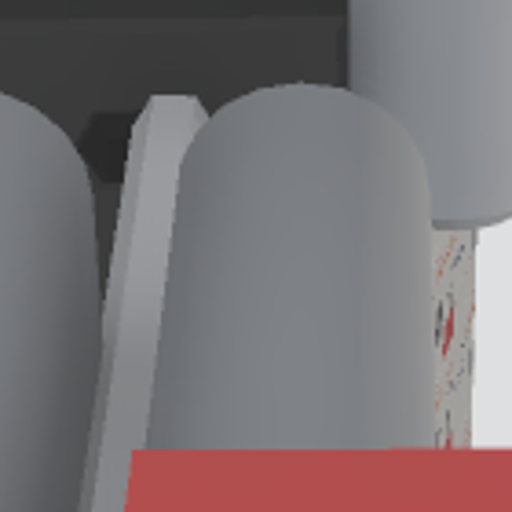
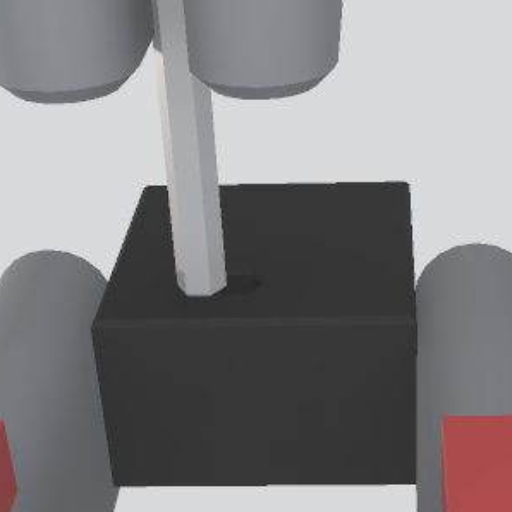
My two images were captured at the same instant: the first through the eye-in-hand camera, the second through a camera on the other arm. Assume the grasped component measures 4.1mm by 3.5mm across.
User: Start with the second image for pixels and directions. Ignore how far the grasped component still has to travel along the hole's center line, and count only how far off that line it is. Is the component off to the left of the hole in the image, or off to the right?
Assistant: It's off to the left.
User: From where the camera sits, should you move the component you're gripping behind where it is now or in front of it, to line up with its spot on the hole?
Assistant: Behind
